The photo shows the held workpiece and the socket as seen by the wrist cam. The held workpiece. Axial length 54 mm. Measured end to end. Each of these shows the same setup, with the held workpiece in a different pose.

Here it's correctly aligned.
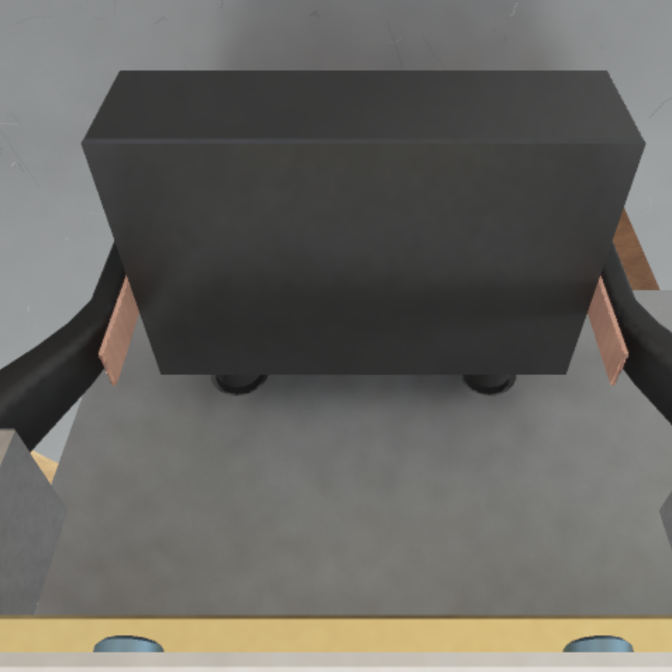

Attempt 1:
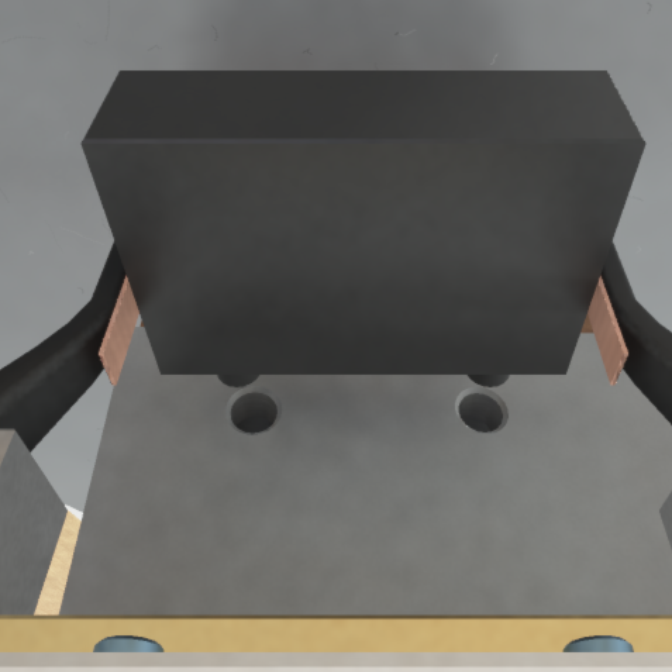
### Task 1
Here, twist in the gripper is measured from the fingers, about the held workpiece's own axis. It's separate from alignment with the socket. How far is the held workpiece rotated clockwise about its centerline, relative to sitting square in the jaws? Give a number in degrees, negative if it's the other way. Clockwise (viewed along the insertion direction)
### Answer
0
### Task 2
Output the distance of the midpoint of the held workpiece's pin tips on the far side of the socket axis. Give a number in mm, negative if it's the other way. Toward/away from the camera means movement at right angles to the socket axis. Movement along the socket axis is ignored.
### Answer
-0.5
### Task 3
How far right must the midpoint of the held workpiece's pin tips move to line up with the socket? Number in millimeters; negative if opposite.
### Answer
2.5
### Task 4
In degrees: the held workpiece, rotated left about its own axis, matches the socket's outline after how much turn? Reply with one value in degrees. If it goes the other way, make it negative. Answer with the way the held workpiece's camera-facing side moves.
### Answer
-4

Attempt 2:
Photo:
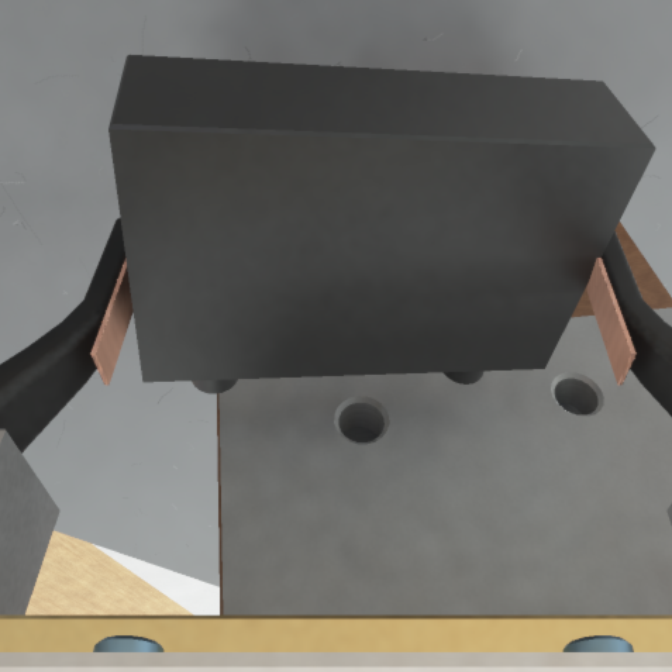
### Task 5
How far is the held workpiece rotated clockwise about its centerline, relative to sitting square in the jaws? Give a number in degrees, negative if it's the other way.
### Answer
-8
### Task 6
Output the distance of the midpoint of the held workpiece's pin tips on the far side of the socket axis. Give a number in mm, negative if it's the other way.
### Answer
-7.9
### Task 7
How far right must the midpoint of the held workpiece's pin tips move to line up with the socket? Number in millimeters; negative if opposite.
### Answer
24.5
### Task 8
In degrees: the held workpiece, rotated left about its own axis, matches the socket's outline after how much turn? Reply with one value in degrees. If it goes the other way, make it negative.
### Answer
-2
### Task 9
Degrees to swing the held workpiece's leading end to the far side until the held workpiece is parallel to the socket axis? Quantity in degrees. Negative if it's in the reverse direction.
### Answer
2

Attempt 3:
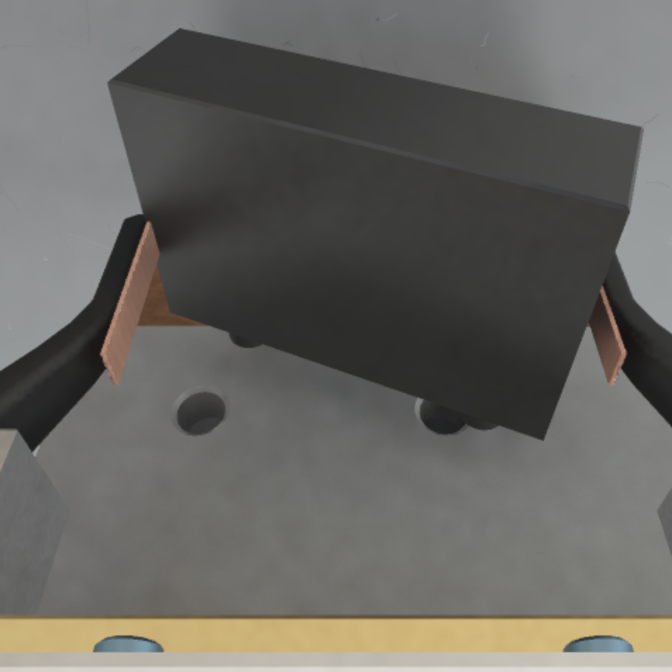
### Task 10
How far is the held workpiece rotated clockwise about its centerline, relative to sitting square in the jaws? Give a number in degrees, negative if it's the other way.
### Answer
22
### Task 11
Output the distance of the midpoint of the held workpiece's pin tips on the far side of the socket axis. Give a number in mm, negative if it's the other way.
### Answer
3.5
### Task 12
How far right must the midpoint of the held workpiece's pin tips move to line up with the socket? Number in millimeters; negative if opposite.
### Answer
-7.0
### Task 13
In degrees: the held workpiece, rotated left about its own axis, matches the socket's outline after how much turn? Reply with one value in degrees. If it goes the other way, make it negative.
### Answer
-22
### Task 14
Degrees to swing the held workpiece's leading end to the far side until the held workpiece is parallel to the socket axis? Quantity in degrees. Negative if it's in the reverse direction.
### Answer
0
